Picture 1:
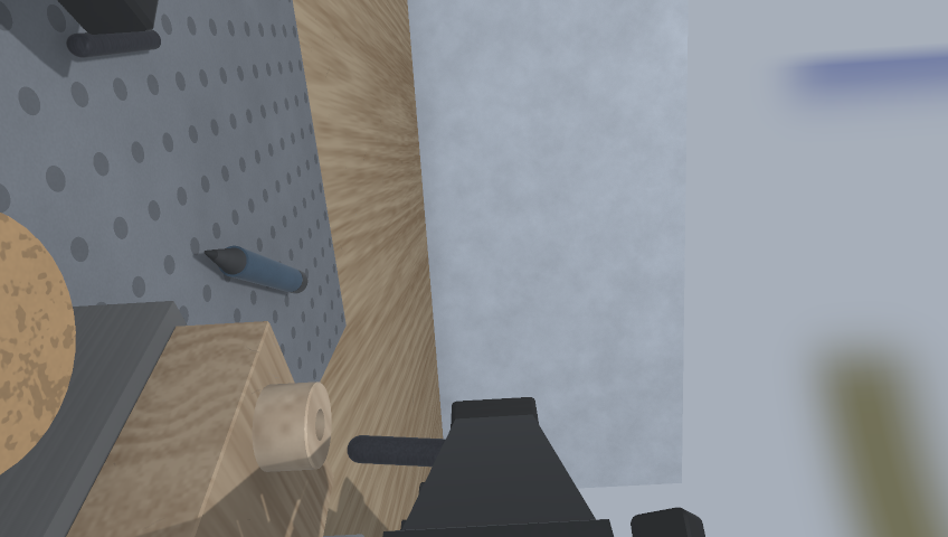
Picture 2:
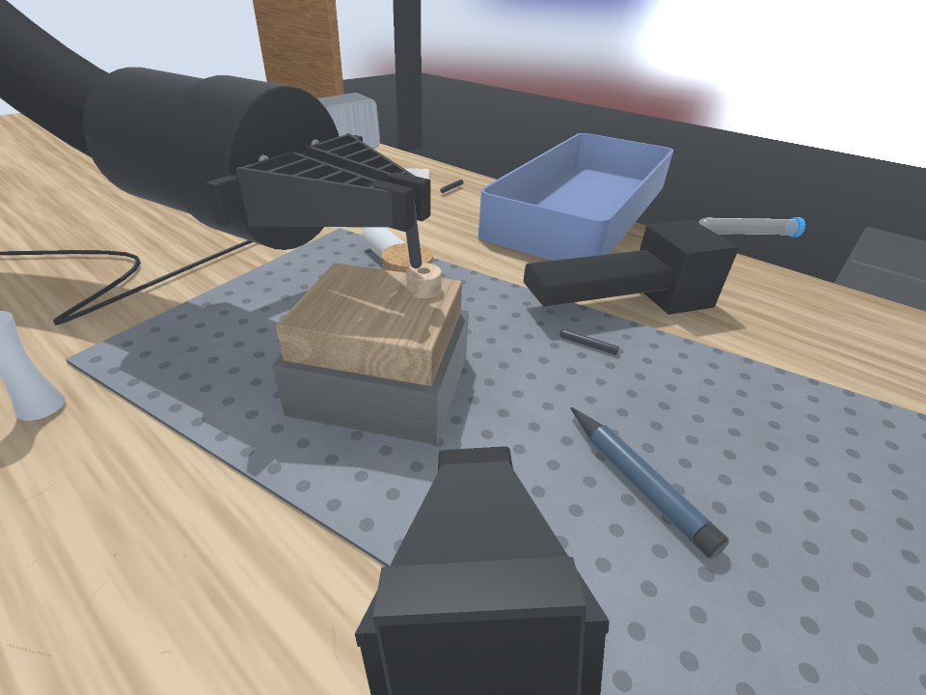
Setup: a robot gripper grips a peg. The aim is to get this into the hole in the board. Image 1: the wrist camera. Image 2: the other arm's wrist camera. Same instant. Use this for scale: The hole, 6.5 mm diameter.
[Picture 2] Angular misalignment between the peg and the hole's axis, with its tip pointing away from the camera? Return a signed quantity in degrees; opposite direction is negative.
-1
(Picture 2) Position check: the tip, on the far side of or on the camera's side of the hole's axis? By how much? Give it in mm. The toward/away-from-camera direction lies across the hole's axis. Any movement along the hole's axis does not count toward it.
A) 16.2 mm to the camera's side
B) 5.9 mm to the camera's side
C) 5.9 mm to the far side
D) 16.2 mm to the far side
B
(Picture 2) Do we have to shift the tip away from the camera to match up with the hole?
yes
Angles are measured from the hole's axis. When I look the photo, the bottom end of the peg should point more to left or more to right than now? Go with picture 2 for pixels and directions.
left
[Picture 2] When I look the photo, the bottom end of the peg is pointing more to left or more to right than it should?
right
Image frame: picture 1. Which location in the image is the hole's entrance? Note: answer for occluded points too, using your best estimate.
[320, 424]
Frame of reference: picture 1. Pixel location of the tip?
[347, 448]
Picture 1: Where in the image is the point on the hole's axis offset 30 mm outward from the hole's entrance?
[462, 417]
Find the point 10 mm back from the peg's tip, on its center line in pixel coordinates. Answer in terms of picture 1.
[393, 450]
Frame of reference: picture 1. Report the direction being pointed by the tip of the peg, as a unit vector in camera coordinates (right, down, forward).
[-1.00, -0.02, 0.09]
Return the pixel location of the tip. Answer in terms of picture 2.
[416, 267]
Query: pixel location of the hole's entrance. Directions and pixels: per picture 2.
[423, 270]
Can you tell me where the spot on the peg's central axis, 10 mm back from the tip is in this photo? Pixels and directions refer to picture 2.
[414, 248]
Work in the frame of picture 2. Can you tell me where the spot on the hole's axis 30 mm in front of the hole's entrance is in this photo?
[423, 212]
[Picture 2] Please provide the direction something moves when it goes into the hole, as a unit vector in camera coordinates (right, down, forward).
[-0.04, 0.80, 0.60]
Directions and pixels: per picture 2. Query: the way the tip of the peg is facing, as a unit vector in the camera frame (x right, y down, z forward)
[0.06, 0.80, 0.60]
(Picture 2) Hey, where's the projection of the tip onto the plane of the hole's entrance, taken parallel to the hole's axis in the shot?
[416, 276]
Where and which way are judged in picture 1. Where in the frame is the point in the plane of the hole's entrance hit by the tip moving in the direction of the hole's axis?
[326, 449]
